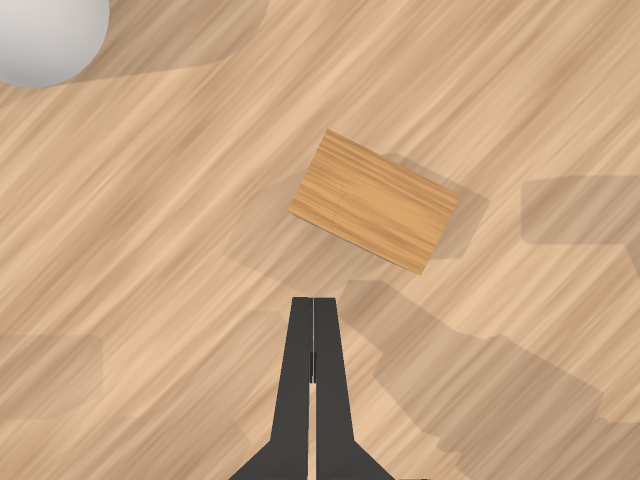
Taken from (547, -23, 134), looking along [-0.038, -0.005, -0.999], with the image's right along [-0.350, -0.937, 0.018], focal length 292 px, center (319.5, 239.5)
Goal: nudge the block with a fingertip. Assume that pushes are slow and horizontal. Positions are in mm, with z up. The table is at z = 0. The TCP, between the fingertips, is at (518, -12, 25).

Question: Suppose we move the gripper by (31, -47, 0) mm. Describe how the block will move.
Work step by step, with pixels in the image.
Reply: The push goes from (313, 313) to (404, 190).
In the image, it goes mostly up.
The center of mass is at (363, 207).
The push's line passes right of the center of mass.
Pushing up, right of the center of mass, turns it counterclockwise.
Answer: It slides, and turns counterclockwise by about 35° (seen from above).

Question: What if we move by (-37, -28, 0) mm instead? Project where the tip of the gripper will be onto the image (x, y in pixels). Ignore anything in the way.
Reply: (416, 378)
